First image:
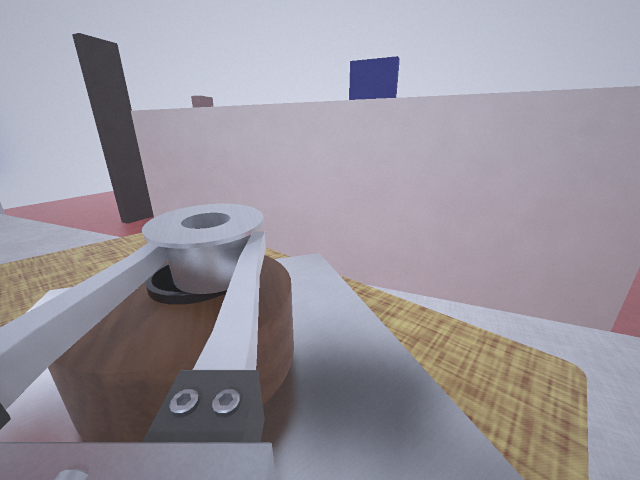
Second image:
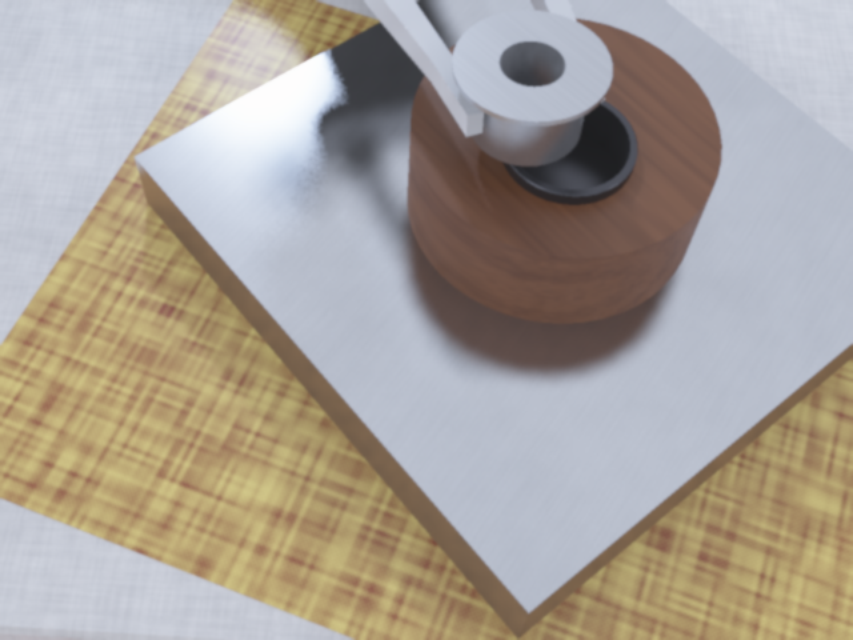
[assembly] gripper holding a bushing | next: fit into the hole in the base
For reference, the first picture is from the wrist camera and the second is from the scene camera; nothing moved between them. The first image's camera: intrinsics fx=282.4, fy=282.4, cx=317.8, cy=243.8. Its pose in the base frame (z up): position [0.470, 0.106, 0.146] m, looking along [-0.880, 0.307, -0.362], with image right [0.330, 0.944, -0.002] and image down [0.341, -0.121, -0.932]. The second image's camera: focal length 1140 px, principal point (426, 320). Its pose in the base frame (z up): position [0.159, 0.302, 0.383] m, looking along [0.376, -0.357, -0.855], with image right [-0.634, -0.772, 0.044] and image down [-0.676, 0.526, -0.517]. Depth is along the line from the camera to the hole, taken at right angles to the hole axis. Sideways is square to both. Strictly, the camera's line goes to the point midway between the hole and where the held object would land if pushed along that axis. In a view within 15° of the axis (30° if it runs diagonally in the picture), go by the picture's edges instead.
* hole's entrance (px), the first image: (196, 271)
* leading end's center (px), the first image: (215, 271)
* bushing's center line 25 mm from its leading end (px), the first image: (207, 225)
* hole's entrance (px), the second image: (569, 140)
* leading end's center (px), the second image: (524, 124)
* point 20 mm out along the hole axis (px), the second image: (578, 101)
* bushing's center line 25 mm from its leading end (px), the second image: (531, 70)
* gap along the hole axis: 4.2 mm
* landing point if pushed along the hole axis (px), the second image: (523, 132)
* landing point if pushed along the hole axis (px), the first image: (216, 279)
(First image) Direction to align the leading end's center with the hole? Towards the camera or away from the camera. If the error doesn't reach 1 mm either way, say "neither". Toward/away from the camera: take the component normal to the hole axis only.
away
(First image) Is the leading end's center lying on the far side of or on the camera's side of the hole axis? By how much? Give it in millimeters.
camera's side, 13.5 mm
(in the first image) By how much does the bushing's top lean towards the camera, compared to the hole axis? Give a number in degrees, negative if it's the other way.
4
